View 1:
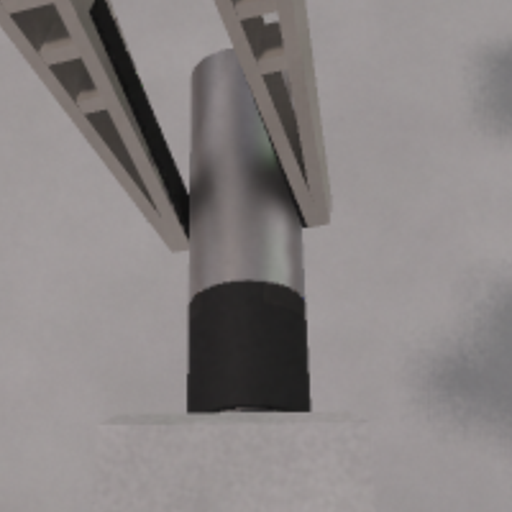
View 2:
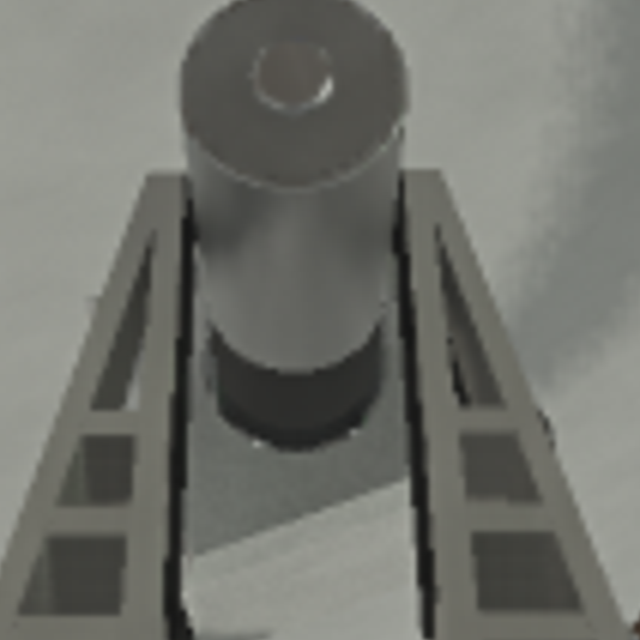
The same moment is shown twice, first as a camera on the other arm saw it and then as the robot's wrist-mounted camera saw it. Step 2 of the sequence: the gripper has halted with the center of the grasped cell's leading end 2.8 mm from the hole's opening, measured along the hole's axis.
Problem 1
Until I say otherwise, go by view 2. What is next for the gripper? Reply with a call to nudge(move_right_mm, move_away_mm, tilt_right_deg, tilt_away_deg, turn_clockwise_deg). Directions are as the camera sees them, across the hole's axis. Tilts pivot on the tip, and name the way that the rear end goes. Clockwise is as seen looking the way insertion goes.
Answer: nudge(0.0, -0.1, 0, 0, 0)
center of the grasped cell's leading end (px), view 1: (249, 430)
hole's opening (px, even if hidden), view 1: (249, 454)
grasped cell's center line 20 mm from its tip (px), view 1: (246, 272)
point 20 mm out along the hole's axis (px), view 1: (246, 293)
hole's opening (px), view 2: (296, 360)
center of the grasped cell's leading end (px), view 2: (296, 348)
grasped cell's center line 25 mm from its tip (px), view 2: (294, 237)
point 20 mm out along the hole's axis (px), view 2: (295, 277)
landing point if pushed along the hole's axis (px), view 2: (296, 359)
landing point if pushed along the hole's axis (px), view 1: (249, 454)
